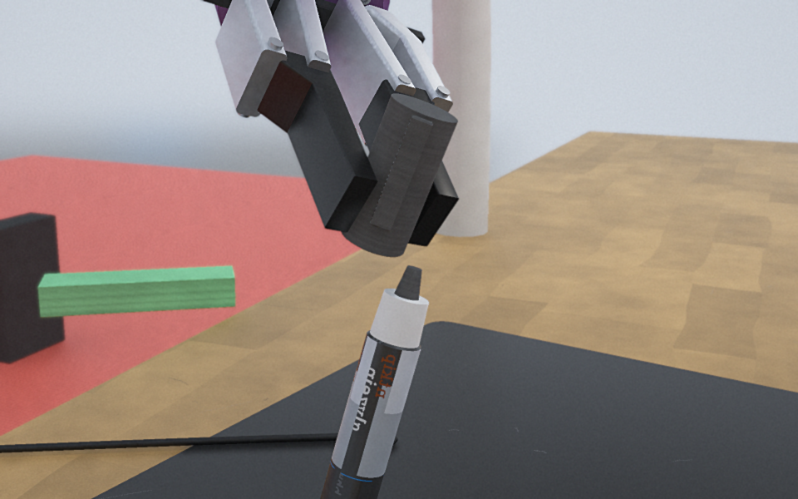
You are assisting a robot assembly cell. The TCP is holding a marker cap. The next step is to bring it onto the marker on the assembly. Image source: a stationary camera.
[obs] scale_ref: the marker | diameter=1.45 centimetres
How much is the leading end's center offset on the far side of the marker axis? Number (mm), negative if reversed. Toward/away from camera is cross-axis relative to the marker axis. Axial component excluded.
5.8

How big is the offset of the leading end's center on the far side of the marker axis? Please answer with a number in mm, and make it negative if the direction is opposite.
5.8

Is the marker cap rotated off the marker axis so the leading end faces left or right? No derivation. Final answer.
Left

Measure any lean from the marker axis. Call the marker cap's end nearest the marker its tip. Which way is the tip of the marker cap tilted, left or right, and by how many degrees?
Left, 6.0 degrees

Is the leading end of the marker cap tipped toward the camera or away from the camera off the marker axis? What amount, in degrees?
Away, 9.0 degrees
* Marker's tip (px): [414, 267]
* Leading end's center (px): [371, 241]
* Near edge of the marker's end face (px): [414, 269]
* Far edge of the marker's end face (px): [414, 266]
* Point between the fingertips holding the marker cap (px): [392, 213]
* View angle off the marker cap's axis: 71.1 degrees
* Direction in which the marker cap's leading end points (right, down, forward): [-0.36, 0.88, 0.32]
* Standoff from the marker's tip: 3.0 mm
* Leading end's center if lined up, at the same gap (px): [417, 257]
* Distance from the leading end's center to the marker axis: 14.8 mm
